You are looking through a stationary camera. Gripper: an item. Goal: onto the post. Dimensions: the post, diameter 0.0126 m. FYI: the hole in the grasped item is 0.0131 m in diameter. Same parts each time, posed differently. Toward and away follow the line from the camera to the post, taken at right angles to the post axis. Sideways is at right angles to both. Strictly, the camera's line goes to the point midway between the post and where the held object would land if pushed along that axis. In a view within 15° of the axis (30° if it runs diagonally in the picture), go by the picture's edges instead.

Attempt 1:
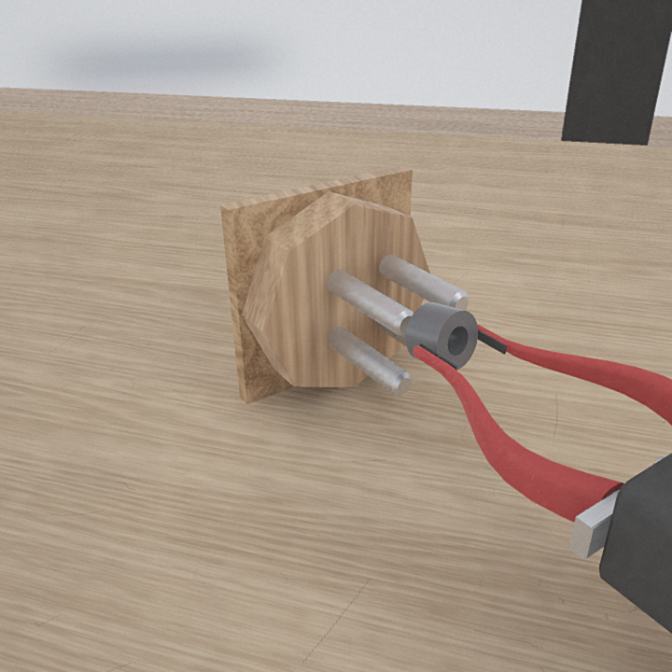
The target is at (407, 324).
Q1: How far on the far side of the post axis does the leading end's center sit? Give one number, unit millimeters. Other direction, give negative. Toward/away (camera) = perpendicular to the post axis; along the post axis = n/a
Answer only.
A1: 1.3

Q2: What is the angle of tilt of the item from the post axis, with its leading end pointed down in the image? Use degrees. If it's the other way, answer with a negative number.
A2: 11
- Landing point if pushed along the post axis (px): (411, 322)
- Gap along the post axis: 10.6 mm

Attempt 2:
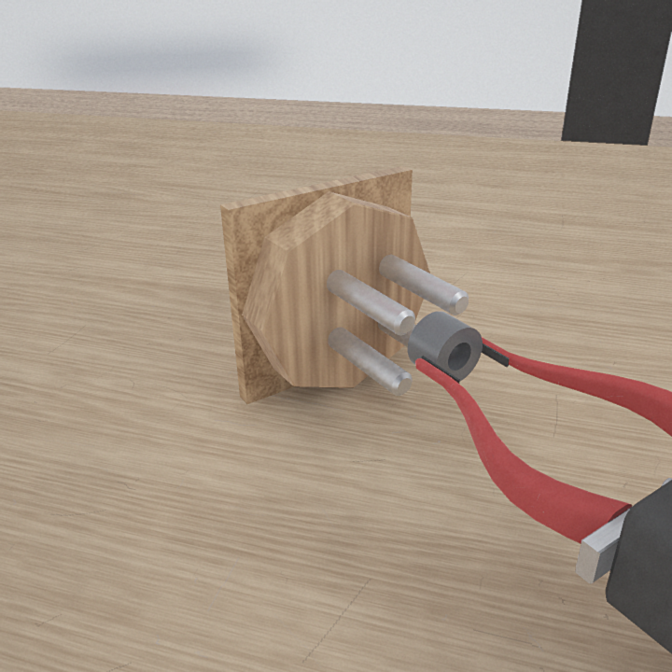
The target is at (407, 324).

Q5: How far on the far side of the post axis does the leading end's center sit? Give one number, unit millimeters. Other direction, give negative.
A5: 0.0

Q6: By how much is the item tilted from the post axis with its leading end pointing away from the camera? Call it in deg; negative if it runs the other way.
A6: 0

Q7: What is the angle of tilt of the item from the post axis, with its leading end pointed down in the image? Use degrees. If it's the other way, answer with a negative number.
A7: 0
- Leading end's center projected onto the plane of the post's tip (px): (407, 324)
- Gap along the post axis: 15.9 mm

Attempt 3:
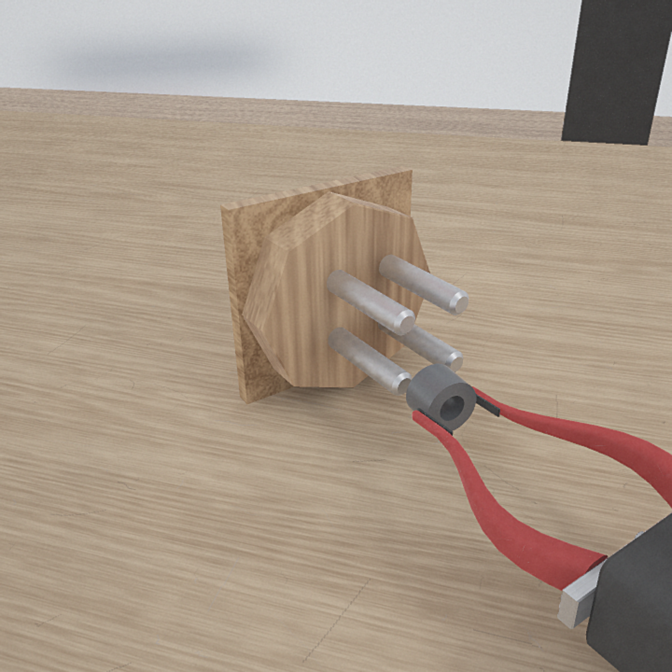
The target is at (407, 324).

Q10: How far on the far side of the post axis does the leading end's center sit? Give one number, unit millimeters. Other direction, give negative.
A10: 25.8

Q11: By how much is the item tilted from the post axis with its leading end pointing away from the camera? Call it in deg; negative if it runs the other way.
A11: 6

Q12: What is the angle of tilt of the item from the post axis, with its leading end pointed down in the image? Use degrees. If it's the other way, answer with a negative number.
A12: -5
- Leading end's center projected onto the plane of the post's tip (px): (415, 377)
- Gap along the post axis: 10.8 mm

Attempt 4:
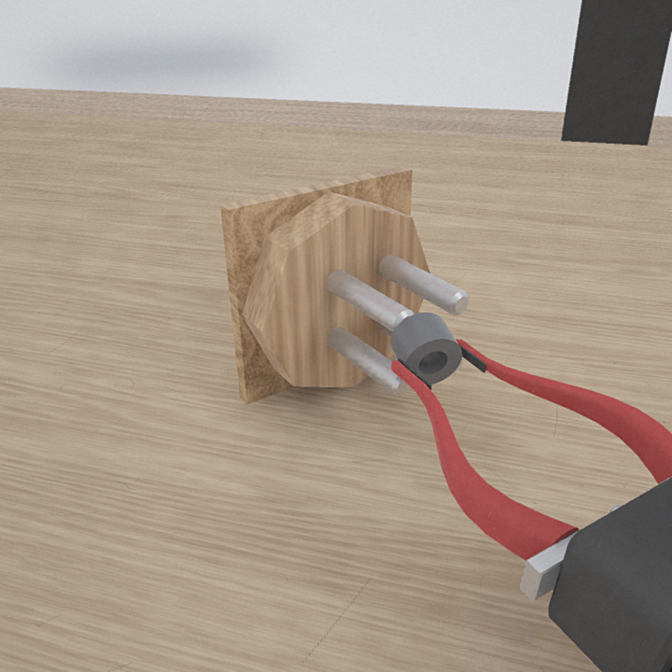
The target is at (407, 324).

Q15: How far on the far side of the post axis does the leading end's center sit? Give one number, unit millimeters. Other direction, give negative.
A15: -0.7

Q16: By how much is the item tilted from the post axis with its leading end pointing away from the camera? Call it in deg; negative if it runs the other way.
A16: 7

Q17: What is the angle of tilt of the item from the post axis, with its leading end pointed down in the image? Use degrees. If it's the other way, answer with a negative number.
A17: -21
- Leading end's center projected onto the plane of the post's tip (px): (404, 327)
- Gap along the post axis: 9.4 mm

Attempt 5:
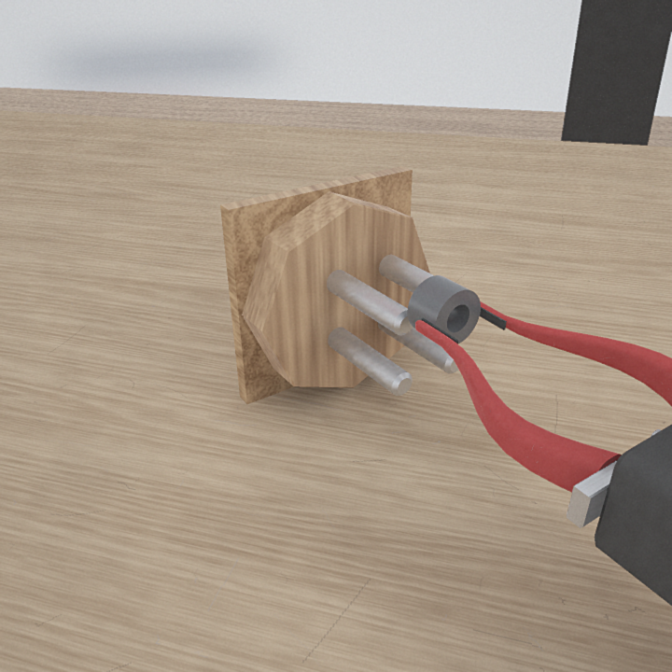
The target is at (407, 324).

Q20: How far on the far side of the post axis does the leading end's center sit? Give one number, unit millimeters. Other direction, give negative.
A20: 0.6

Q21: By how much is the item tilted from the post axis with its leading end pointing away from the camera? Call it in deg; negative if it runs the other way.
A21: 0

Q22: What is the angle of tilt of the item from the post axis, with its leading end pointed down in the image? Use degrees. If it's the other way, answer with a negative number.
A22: 0
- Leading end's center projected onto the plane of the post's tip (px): (423, 299)
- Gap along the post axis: 4.5 mm

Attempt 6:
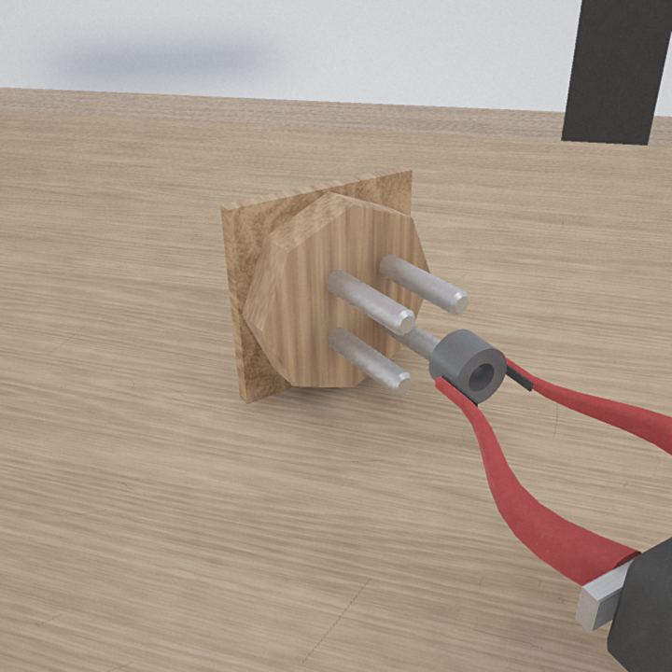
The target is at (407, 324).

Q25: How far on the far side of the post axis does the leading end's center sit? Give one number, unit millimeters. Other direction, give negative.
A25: 3.2

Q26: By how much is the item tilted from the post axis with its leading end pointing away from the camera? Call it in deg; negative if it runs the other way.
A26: 4

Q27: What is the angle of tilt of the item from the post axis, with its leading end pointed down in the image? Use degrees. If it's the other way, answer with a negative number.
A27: -4
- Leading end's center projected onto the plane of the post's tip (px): (409, 329)
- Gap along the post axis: 29.4 mm

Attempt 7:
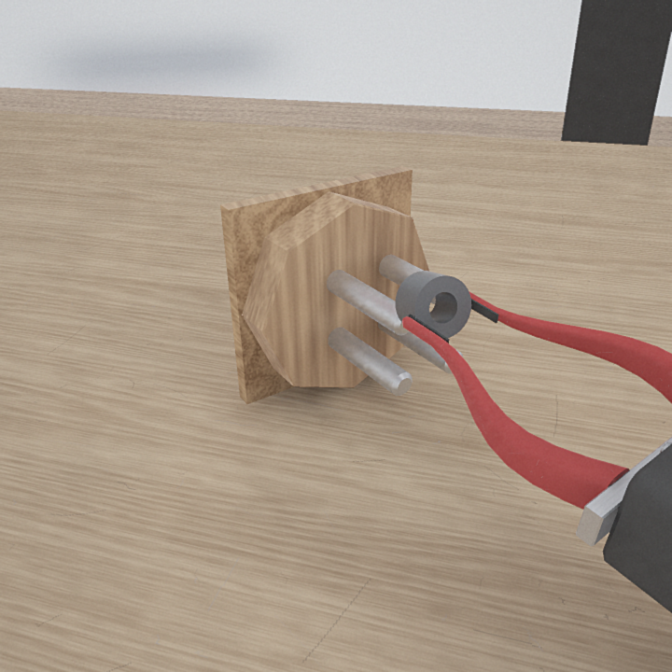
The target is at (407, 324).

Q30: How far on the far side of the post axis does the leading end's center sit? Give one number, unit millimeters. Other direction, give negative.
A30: -9.4

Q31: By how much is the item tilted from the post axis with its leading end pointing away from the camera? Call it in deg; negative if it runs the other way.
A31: 19

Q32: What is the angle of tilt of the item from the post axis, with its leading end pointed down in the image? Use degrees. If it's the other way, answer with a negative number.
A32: 5
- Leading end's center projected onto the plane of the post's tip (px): (409, 293)
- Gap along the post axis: 9.0 mm

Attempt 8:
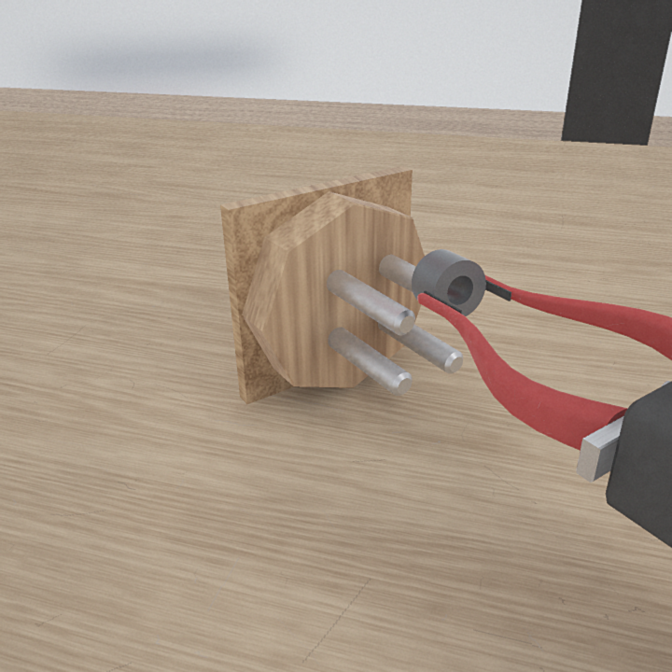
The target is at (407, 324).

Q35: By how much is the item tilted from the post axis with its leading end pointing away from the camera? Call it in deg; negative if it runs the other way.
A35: 11
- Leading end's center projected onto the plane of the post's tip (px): (432, 275)
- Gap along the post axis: 2.8 mm
